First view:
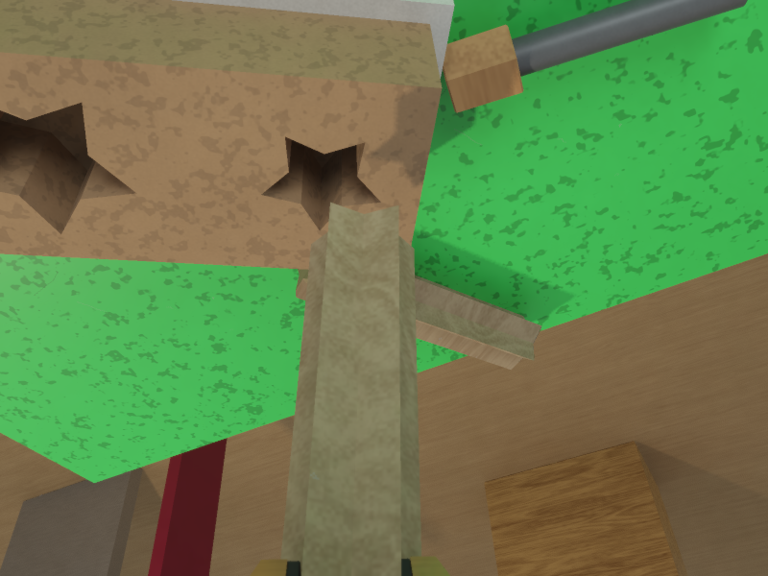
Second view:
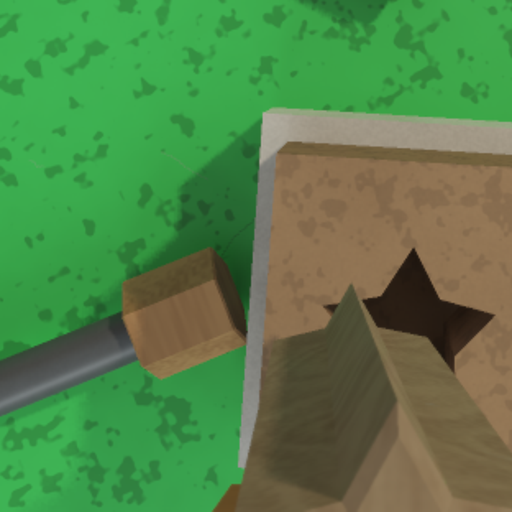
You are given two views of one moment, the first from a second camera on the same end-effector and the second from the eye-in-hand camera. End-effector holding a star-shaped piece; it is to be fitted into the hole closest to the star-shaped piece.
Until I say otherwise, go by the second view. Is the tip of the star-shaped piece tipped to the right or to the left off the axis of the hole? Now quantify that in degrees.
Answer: left, 3°

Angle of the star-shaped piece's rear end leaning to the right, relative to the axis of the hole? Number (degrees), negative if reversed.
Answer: 3

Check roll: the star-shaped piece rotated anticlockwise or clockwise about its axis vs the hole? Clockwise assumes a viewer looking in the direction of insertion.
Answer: anticlockwise

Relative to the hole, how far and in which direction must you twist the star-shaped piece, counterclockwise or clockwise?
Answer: Twist it 4° clockwise.

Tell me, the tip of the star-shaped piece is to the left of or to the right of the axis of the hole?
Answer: left

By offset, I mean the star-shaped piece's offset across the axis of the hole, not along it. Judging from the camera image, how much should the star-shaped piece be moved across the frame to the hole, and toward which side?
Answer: 10 mm toward the right

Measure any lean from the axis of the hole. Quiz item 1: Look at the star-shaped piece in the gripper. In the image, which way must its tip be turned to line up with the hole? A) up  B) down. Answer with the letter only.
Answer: A

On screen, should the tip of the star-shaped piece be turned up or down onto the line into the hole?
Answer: up
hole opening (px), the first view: [322, 183]
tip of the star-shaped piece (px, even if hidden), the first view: [363, 231]
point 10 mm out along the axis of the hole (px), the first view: [321, 208]
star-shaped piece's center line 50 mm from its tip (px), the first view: [356, 424]
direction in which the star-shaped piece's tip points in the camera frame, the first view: [0.01, -0.79, 0.61]
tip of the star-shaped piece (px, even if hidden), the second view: [350, 363]
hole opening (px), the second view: [407, 338]
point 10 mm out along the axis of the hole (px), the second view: [409, 352]
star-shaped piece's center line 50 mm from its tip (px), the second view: [364, 427]
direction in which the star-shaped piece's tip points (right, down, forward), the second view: [-0.11, 0.13, 0.98]
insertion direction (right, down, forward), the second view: [-0.07, 0.03, 1.00]
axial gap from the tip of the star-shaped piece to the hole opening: 0.018 m
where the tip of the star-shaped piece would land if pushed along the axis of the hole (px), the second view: [351, 337]
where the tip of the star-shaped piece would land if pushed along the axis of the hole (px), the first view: [361, 184]

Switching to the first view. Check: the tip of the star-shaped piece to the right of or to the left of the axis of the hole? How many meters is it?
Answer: right, 0.010 m
